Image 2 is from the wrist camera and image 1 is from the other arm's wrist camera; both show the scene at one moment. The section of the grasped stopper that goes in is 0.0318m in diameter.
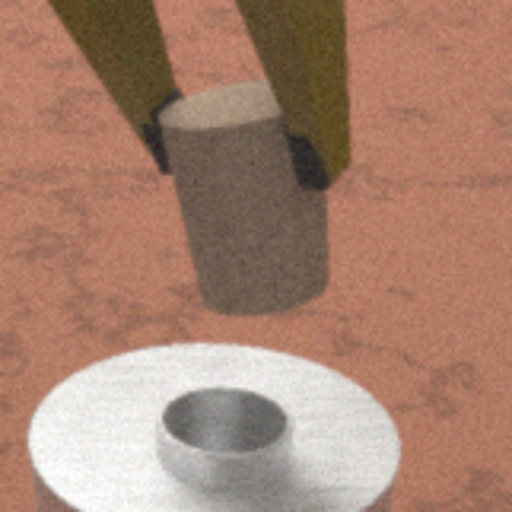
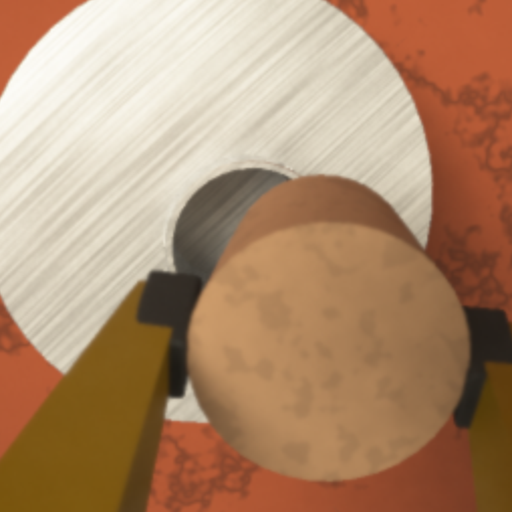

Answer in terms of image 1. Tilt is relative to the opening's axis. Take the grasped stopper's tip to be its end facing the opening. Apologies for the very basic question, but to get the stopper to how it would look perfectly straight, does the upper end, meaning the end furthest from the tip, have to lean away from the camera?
No
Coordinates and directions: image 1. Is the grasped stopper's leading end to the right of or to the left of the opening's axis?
right
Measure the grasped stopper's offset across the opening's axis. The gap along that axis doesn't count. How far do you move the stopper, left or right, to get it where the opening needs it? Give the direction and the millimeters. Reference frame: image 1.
8.2 mm left
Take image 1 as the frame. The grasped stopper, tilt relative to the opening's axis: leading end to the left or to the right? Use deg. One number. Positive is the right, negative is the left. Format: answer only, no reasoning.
11.4
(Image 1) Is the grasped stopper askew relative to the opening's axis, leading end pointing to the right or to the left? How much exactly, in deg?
right, 11.4 degrees
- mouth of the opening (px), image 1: (225, 419)
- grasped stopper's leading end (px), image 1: (265, 289)
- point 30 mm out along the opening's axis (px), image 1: (229, 303)
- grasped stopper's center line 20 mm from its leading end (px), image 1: (252, 197)
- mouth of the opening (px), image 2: (251, 247)
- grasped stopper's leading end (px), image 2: (321, 263)
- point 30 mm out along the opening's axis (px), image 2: (275, 285)
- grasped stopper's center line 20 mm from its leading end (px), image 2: (324, 307)
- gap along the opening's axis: 33.9 mm
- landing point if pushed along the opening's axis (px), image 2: (285, 225)
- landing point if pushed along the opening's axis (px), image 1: (257, 420)
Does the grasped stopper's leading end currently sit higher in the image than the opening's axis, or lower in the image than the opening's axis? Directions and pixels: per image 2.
higher
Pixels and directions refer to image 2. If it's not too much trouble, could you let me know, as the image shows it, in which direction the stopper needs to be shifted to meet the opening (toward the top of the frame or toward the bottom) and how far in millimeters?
Toward the bottom of the frame, 4.3 mm
